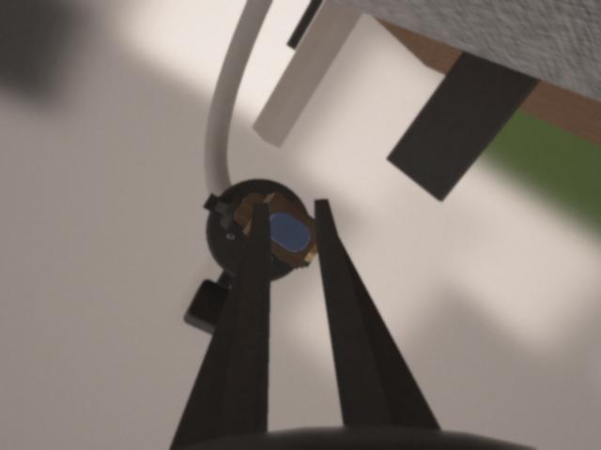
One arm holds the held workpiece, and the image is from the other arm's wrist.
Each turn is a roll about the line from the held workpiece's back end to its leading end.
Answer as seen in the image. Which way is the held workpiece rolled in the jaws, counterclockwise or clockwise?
clockwise
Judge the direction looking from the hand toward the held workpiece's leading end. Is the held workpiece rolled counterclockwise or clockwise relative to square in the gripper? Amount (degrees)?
4.2° counterclockwise
